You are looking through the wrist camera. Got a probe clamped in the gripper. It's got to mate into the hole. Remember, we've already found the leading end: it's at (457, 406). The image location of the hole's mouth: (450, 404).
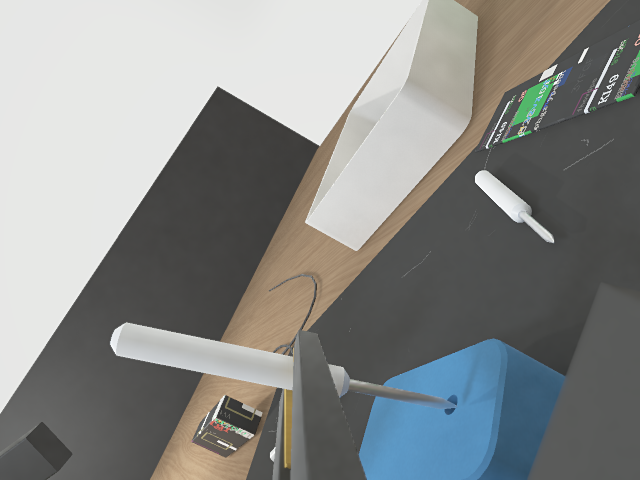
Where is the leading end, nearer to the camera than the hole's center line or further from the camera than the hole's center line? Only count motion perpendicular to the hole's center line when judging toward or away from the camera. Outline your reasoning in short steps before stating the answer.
Leading end at (457, 406), hole at (450, 404)
Gap along the axis ≈ 1.3 mm
Pushed straight in, it lands at (461, 409)
Its miss has a component of 11.7 px nearer to the camera
Scale that way ≈ 2.34 px/mm
Offset = 11.7 / 2.34 = 5.0 mm
Final answer: nearer
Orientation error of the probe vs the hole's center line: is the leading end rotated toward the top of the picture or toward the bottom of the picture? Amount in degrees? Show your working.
Leading end at (457, 406)
50 mm back along its center line: (239, 362)
If it were straight, that would be at (261, 305)
The difference has a component of 62.2 px toward the bottom of the picture
At about 4.82 px/mm, that's 62.2 / 4.82 = 12.9 mm
Its rear end leans asin(12.9 / 50) = 15° that way, so its leading end points toward the top of the picture
Final answer: up, 15 deg
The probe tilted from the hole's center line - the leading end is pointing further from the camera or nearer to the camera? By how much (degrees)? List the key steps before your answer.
If it were straight, the probe would be seen about 60° from end-on
It's seen about 65° from end-on
Its rear end leans 65 - 60 = 5° further from the camera, so its leading end points nearer to the camera
Final answer: nearer, 5 deg
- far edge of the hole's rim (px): (446, 402)
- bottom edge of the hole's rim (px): (446, 414)
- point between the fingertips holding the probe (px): (298, 365)
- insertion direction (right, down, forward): [0.86, 0.48, 0.16]
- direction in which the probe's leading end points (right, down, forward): [0.97, 0.23, 0.12]
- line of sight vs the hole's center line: 60 deg
